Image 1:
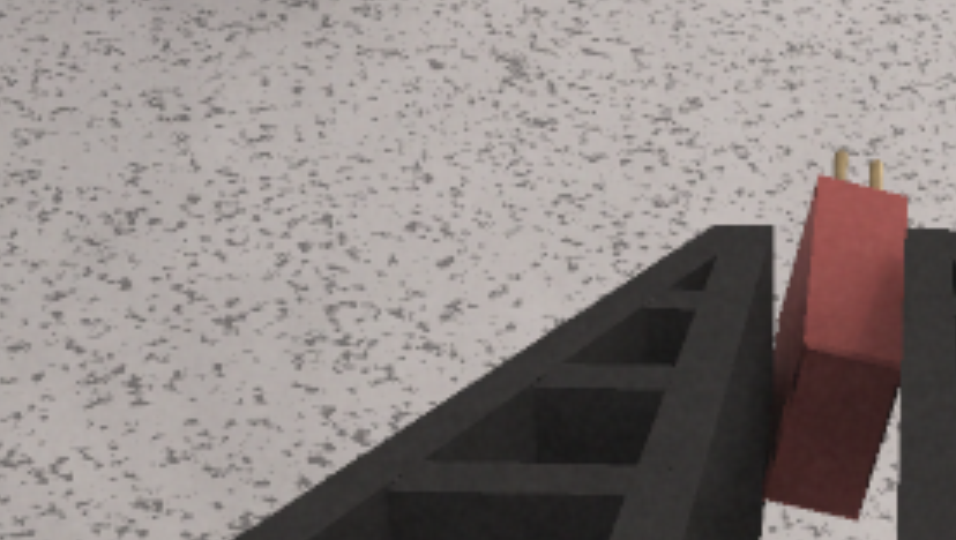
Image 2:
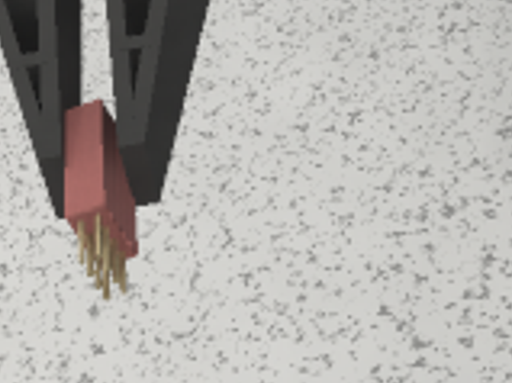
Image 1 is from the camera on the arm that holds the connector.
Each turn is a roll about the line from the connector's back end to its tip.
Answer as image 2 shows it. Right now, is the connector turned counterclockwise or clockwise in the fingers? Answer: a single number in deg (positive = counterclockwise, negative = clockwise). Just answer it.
14.2

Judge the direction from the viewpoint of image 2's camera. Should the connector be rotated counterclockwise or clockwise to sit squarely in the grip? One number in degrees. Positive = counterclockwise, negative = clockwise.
-14.2

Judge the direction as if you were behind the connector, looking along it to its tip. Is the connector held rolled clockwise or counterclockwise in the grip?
clockwise

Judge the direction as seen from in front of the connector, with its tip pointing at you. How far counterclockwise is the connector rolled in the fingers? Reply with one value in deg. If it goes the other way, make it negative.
14.2

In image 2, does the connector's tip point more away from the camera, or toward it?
toward
